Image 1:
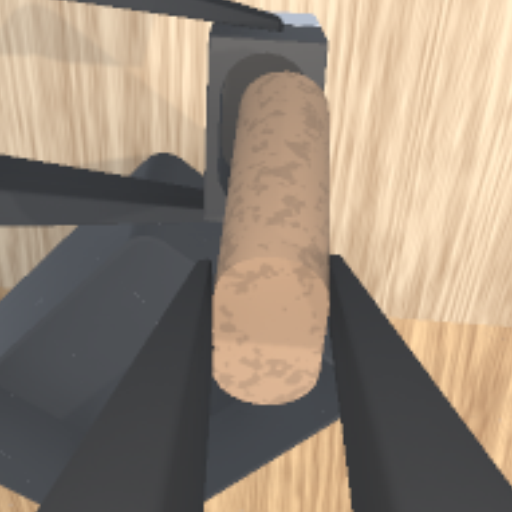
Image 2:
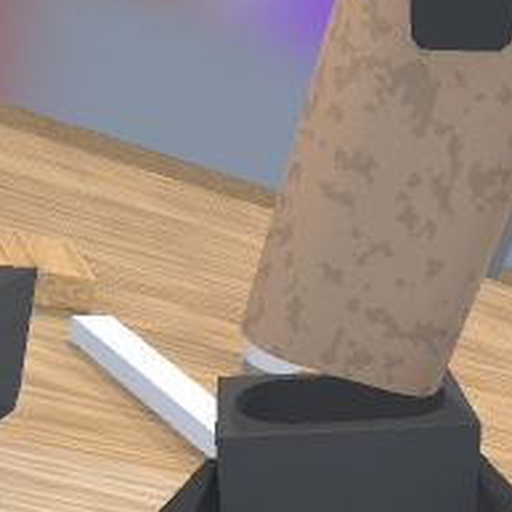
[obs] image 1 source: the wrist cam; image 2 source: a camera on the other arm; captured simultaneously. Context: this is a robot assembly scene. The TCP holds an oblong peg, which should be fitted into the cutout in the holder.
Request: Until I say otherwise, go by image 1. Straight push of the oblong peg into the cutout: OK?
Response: Not yet. Swing the oblong peg's back end 4° to the right and 19° toward the top of the picture, pivoting on its tip. Move the oblong peg 4.5 mm to the left and 0.7 mm toward the top of the picture. Then push it straight in.

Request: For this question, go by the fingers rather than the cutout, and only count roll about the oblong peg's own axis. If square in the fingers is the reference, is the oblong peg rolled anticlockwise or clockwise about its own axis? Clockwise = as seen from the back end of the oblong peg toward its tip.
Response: Clockwise

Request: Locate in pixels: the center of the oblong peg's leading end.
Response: (281, 144)

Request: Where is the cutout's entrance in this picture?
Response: (263, 135)

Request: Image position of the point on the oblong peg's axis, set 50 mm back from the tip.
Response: (272, 276)

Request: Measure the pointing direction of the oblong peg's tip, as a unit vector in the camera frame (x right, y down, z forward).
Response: [0.04, -0.68, 0.74]

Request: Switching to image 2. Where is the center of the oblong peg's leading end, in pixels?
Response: (341, 356)

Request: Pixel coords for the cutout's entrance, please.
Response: (342, 397)

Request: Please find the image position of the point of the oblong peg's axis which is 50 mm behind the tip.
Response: (434, 91)

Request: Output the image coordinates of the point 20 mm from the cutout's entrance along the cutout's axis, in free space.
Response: (340, 295)

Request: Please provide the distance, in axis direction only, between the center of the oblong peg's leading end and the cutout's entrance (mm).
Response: 6.7 mm

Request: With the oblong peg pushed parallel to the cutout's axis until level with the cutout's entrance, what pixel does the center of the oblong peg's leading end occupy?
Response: (342, 388)

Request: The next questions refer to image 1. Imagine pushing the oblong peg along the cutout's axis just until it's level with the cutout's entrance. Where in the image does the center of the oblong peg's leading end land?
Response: (280, 138)

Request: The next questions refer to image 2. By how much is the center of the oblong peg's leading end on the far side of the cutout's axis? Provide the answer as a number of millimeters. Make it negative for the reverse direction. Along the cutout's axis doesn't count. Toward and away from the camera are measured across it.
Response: 4.6

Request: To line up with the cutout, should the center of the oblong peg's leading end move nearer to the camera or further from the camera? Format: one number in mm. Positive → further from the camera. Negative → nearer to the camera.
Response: -4.6
